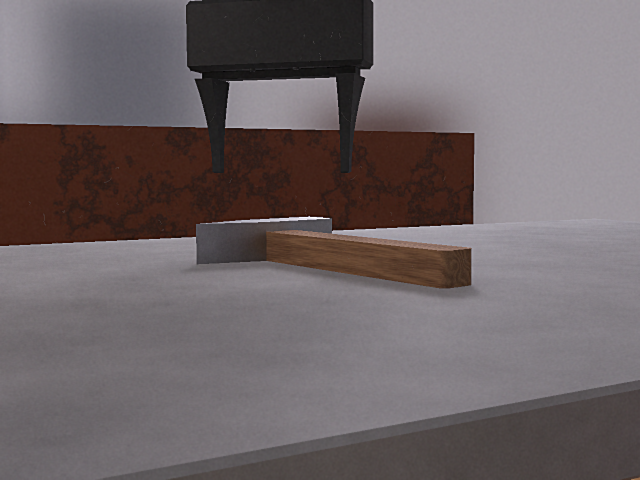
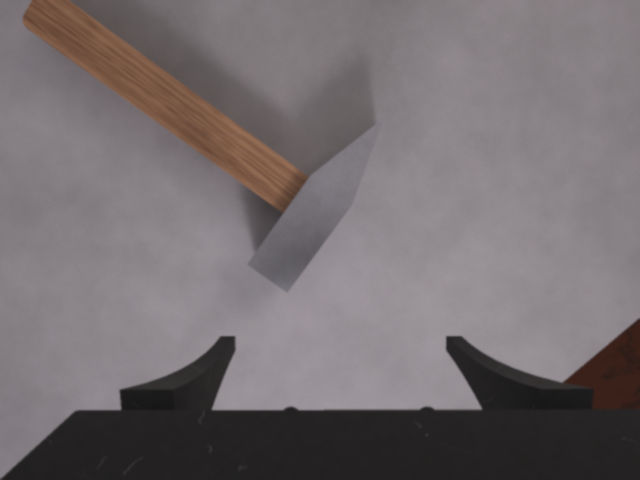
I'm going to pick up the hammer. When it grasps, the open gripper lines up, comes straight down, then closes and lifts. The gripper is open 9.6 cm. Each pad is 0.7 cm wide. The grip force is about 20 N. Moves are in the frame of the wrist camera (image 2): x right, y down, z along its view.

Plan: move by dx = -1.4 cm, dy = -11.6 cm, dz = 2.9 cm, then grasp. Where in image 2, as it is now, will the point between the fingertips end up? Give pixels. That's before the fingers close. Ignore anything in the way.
(312, 110)

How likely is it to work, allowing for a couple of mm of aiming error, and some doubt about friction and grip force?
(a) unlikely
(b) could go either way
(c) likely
a

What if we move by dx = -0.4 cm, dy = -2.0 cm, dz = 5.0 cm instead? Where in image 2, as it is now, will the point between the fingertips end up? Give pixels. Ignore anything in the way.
(329, 285)
